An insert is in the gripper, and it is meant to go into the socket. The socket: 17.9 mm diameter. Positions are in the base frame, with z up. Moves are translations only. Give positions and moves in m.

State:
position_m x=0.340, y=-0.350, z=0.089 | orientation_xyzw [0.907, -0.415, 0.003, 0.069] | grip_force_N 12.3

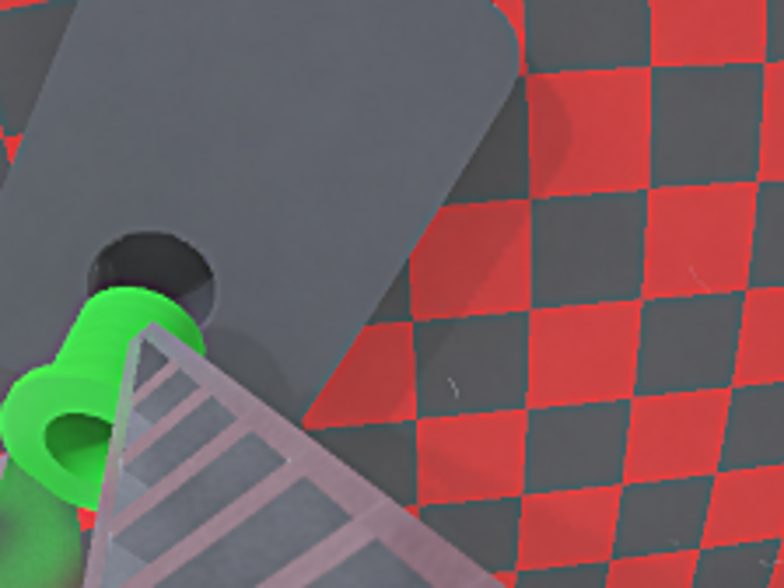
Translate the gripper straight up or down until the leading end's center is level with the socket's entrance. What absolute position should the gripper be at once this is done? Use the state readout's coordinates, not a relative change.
x=0.340, y=-0.350, z=0.077
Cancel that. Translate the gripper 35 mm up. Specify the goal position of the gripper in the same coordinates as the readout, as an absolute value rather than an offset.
x=0.340, y=-0.350, z=0.124
